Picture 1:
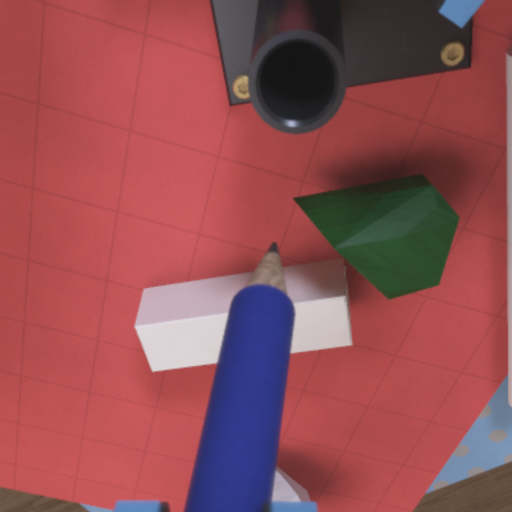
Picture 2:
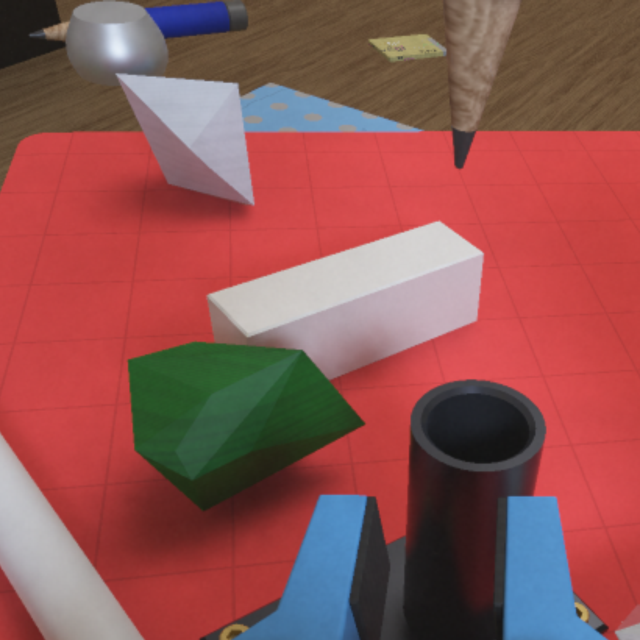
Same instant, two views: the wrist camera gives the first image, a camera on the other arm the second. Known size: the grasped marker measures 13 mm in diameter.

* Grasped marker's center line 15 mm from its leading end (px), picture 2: [472, 63]
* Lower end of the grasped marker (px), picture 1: [274, 244]
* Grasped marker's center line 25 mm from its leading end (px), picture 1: [262, 312]
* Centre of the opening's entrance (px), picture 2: [478, 422]
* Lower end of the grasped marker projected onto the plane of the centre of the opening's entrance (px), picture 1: [278, 170]
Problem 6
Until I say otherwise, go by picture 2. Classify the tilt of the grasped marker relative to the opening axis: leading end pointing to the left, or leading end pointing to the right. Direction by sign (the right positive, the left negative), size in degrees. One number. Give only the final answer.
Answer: -3
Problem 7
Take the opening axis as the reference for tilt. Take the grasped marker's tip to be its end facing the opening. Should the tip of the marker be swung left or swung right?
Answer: It should be swung right.
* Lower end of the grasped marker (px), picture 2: [458, 167]
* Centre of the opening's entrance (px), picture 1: [297, 84]
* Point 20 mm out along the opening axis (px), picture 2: [490, 323]
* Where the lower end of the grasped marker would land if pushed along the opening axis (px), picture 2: [445, 347]
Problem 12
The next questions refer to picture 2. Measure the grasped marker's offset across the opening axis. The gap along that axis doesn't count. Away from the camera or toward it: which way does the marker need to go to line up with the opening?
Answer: toward
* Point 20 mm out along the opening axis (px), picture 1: [296, 122]
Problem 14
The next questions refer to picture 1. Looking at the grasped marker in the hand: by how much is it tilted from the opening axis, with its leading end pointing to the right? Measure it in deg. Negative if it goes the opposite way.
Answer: 4
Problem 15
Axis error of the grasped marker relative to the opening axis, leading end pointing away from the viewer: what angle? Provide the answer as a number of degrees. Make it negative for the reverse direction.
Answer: 0
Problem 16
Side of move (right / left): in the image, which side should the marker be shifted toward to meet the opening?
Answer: Right
